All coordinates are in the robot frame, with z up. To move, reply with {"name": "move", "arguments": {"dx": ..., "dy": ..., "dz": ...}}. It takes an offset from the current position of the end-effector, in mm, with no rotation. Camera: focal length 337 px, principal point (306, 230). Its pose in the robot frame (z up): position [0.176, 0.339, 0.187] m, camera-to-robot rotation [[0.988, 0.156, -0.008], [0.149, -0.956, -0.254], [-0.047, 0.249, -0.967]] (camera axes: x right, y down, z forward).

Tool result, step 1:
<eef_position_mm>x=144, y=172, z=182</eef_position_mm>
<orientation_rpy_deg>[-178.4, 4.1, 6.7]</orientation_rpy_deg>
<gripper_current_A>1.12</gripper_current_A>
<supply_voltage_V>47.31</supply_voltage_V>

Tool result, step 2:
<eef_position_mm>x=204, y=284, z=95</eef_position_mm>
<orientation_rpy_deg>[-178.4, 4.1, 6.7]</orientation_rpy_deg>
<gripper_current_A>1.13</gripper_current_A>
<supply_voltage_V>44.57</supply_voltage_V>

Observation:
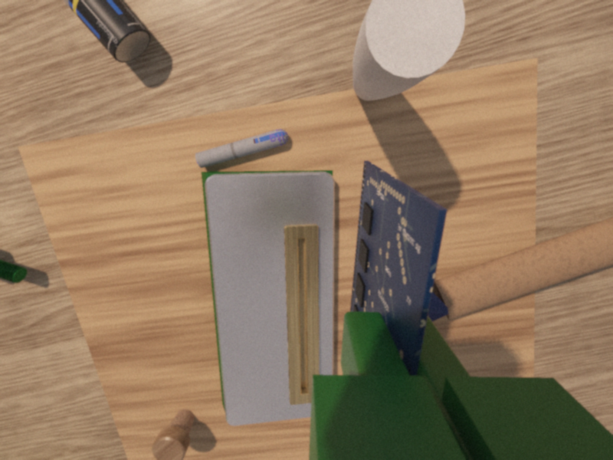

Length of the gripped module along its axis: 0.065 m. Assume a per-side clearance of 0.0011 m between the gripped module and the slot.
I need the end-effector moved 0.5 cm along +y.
{"name": "move", "arguments": {"dx": 0, "dy": 5, "dz": 0}}
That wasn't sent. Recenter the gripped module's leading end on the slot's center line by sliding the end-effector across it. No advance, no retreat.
{"name": "move", "arguments": {"dx": -10, "dy": -47, "dz": 3}}
